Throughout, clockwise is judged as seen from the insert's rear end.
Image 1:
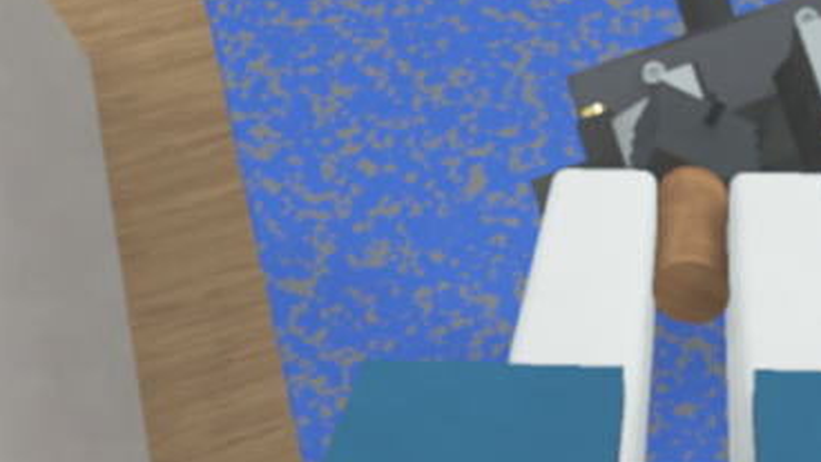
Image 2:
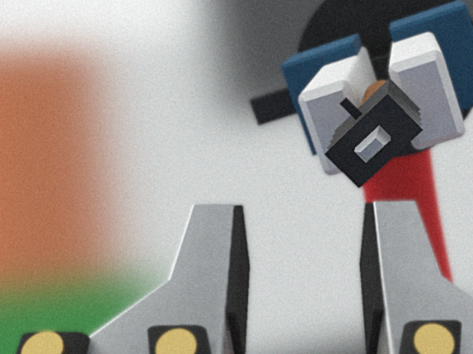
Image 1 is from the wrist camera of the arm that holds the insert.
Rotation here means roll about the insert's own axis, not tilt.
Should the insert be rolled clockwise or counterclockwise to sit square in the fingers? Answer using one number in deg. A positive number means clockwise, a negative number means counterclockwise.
-26.3
